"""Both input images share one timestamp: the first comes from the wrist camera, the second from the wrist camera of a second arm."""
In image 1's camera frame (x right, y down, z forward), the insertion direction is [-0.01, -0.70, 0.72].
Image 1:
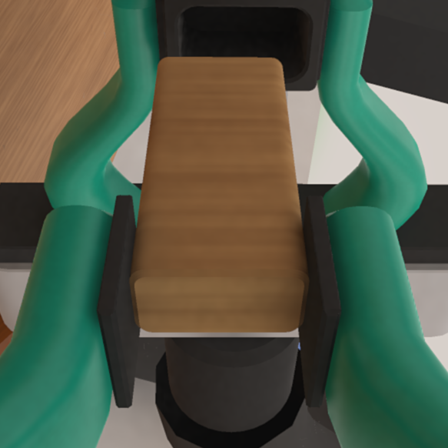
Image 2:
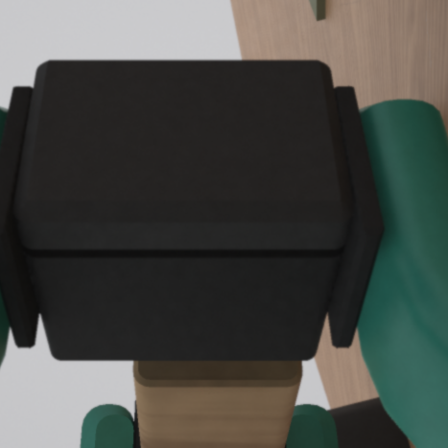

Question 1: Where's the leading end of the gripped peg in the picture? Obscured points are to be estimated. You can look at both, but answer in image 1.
(220, 85)
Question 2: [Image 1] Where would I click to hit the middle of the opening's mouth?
(243, 45)
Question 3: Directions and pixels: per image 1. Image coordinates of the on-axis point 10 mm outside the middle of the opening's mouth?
(244, 78)
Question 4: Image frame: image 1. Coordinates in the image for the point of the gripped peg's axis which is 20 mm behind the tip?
(219, 168)
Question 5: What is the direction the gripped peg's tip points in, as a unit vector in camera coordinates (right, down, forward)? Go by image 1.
[-0.01, -0.70, 0.72]
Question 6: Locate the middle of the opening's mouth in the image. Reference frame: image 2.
(183, 283)
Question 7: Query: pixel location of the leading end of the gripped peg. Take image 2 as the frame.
(217, 340)
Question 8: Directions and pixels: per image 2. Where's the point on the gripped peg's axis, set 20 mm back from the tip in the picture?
(212, 413)
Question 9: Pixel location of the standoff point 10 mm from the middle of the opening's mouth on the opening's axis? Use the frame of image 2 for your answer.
(183, 330)
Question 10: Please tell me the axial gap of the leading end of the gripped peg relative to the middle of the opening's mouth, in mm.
10.5
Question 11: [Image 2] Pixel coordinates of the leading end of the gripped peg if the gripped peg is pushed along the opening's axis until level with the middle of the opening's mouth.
(220, 292)
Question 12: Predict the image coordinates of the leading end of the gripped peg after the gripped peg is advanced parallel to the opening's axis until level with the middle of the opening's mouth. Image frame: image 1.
(220, 51)
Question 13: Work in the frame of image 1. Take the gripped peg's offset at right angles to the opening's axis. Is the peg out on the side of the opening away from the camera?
Yes
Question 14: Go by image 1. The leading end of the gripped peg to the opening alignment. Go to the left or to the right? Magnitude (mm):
3.8 mm right
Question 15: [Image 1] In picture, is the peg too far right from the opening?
No
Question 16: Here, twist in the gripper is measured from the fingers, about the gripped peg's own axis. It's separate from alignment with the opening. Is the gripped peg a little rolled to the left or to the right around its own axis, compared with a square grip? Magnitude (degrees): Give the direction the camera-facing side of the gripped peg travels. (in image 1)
0°
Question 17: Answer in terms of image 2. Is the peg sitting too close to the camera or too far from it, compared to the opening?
Too close
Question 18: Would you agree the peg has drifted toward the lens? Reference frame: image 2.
Yes
